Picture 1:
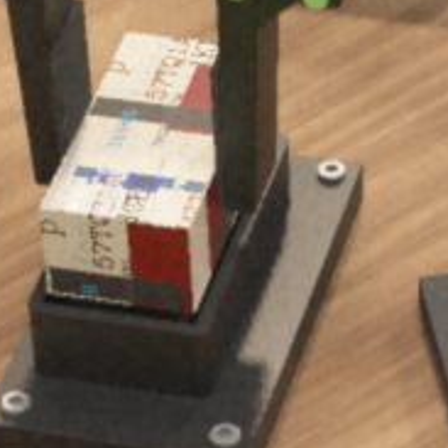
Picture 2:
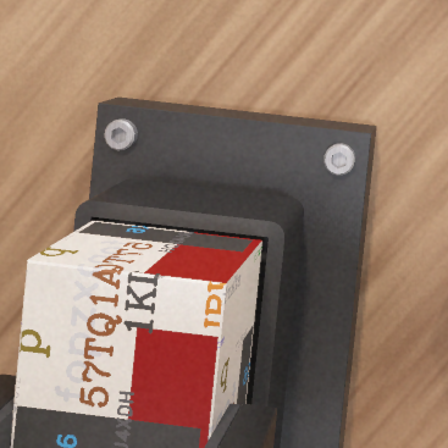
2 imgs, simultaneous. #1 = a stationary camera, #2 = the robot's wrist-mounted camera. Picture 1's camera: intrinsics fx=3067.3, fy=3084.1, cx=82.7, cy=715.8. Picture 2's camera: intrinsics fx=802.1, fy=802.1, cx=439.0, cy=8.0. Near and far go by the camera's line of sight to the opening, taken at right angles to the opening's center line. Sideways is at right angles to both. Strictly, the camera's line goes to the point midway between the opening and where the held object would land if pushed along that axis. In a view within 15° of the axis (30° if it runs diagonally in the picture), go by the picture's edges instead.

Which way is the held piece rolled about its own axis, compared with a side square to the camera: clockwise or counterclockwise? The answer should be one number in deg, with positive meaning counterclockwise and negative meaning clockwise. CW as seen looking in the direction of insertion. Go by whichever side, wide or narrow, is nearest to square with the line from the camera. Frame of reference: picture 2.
32

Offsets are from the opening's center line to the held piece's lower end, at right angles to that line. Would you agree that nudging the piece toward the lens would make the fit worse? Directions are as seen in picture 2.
Yes

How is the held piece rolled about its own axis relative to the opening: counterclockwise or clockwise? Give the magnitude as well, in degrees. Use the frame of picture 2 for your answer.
0 degrees

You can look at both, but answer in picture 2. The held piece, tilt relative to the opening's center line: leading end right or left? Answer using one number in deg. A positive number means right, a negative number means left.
0
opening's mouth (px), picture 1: [161, 219]
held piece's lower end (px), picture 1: [162, 212]
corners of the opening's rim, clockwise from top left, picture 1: [128, 120], [274, 139], [195, 325], [41, 302]
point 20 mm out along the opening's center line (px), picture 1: [155, 138]
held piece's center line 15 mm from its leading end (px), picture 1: [157, 152]
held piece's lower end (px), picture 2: [161, 393]
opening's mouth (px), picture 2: [162, 393]
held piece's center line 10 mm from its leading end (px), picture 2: [138, 423]
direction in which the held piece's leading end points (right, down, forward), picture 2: [0.04, -0.02, 1.00]
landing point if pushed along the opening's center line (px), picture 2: [164, 390]
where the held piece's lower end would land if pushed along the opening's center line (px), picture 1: [162, 217]
